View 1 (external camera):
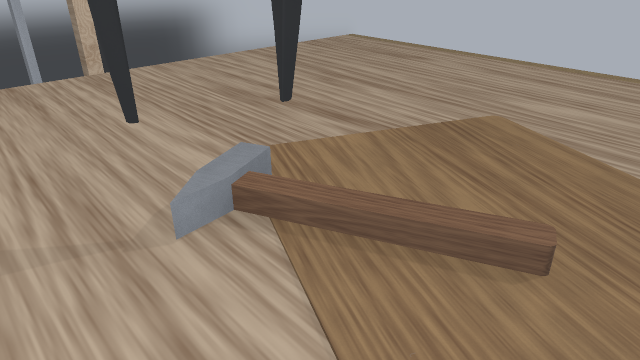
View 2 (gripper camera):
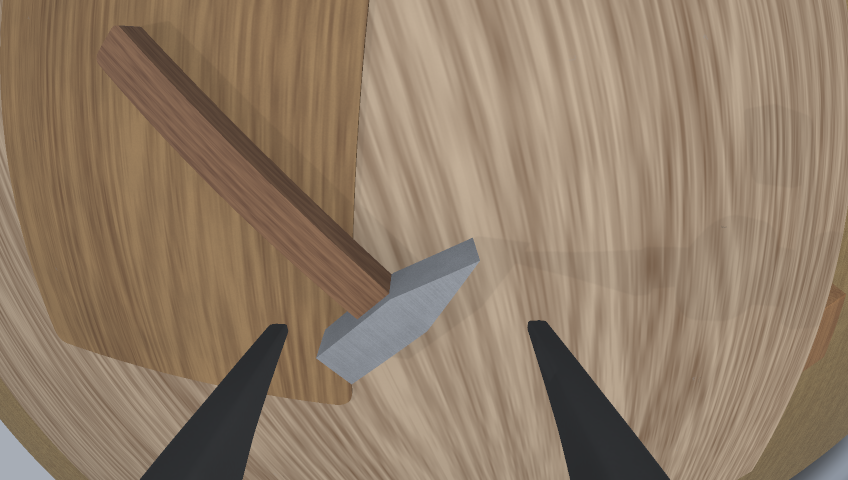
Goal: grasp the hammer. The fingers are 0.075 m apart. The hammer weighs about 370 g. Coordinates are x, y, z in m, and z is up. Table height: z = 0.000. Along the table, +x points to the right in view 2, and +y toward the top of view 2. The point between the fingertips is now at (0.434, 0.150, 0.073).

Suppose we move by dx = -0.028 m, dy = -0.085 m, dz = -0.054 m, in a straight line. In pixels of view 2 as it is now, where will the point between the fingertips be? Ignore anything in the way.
(361, 392)

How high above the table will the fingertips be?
0.019 m

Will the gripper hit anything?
No.

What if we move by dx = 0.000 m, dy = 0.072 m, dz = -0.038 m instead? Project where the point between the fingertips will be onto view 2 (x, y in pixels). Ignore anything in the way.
(406, 76)

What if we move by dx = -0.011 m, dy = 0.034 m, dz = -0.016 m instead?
(367, 204)

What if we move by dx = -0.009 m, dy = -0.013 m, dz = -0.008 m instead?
(380, 344)
